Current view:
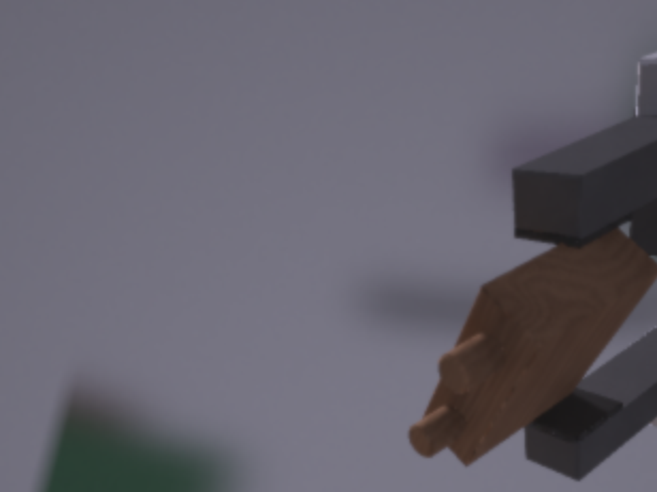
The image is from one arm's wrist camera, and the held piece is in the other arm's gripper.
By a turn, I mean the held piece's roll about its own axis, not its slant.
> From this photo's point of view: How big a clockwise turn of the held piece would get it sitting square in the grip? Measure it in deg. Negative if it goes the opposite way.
-32
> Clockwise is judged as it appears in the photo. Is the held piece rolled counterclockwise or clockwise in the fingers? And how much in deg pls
clockwise, 32°
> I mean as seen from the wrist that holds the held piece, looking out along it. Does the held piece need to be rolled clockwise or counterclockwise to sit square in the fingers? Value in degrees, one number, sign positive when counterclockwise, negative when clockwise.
-32
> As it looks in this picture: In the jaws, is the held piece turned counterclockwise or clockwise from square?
clockwise
